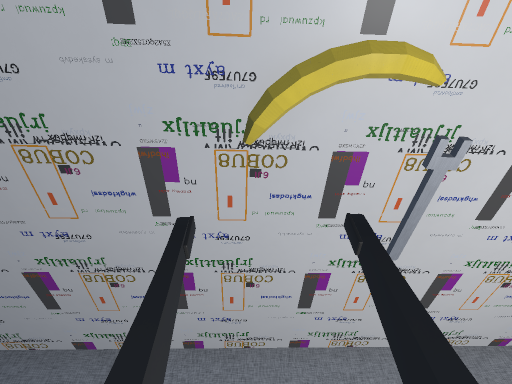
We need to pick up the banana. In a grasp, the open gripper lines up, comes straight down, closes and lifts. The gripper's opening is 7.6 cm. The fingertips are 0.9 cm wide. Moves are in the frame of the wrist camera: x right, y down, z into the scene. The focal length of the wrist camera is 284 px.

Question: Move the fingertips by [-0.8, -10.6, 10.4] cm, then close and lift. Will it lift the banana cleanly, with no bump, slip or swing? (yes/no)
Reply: no

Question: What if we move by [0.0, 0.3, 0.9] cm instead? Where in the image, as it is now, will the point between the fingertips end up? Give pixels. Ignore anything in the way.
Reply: [269, 224]

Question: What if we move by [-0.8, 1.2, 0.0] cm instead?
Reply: [253, 244]

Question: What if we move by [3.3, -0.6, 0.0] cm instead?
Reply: [336, 208]

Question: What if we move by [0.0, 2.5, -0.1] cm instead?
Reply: [270, 269]

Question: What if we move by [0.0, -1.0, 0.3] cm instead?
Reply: [270, 200]

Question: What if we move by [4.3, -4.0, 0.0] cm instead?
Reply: [354, 140]

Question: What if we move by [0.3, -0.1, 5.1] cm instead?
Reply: [271, 211]

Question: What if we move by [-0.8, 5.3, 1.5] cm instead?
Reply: [254, 311]
